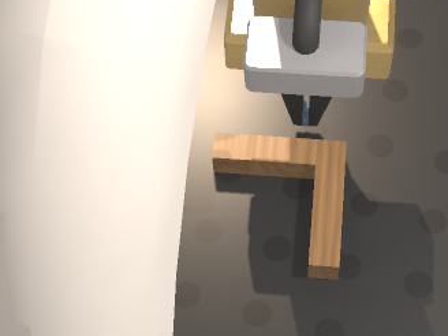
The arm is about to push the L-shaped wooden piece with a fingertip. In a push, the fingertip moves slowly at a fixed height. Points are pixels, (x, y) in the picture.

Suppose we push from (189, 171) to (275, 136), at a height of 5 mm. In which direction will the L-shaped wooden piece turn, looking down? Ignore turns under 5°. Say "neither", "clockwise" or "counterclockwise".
clockwise
